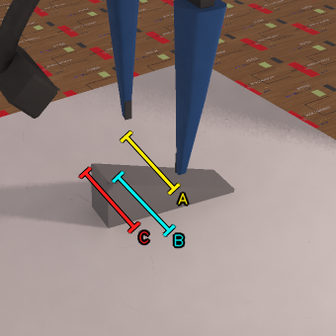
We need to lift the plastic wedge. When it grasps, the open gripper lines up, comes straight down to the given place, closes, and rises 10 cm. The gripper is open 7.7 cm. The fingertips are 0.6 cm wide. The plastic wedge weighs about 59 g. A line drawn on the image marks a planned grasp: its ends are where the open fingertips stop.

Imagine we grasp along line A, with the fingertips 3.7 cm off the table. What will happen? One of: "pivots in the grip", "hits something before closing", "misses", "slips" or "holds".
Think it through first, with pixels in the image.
Open fingertips: [126, 136] and [174, 188]
Way in: clear.
Between the pads: nothing. They close 1.0 cm short of it.
Answer: misses
